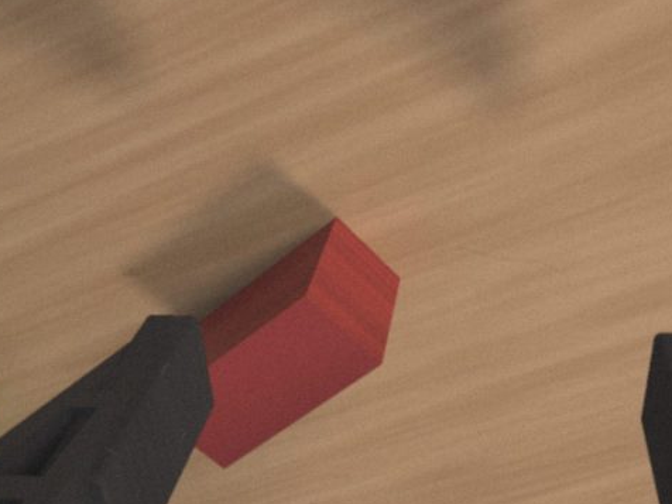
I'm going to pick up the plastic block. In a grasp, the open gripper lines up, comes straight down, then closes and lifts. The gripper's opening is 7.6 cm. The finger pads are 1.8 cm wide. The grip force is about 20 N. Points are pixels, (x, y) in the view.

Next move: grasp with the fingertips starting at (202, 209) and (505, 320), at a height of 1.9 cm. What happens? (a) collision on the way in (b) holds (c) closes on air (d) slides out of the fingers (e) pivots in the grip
d
